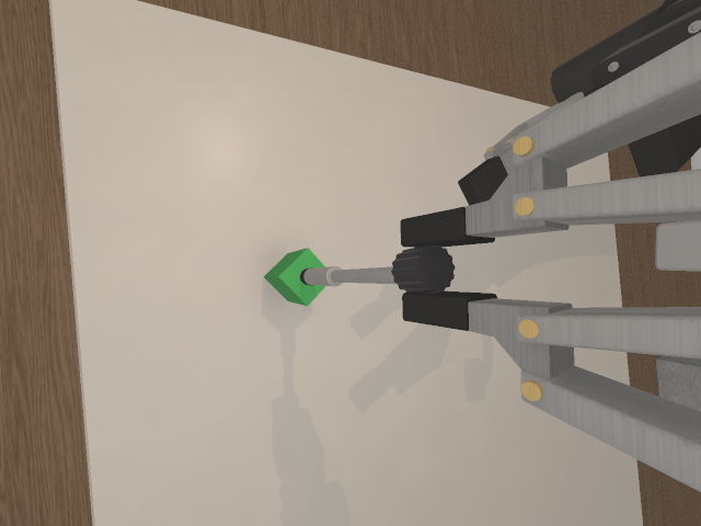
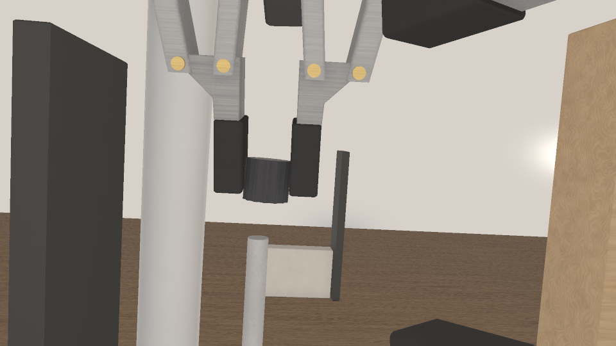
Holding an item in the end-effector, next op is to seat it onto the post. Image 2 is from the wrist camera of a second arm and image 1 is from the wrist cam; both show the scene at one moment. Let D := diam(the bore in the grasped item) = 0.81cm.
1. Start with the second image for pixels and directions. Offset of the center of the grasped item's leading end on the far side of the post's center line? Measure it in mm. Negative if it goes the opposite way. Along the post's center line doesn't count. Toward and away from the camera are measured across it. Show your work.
The second image: leading end at [265, 199], post at [258, 237]
The first image: leading end at [409, 270], post at [396, 275]
Let g be the gap along the axis, d the offset away from the second image's camera, and s the offset to the right in the second image
s ≈ 1.9 mm
In the second image it looks 14.2 mm out along the axis: 0.98 g + 0.22 d = 14.2
In the first image it looks 5.1 mm out along the axis: 0.58 g - 0.81 d - 0.06 s = 5.1
Solving: g = 13.7 mm, d = 3.4 mm
=> 3.4
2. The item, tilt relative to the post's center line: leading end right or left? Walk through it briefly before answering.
Leading end at [265, 199]
10 mm back along its center line: [267, 173]
If it were straight, that would be at [266, 173]
The difference has a component of 1.0 px right
At about 2.66 px/mm, that's 1.0 / 2.66 = 0.4 mm
Its tail end leans asin(0.4 / 10) = 2° that way, so its leading end points left
=> left
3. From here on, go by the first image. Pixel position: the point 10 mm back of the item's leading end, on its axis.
[426, 269]
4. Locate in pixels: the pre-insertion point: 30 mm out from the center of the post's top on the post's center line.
[446, 274]
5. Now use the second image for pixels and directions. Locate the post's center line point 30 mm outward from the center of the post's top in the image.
[262, 157]
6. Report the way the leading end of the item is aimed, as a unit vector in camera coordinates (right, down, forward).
[-0.10, 0.99, 0.07]
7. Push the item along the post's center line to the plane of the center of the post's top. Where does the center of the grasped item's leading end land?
[263, 235]
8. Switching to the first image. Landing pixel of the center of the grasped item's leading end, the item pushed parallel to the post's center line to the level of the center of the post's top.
[389, 271]
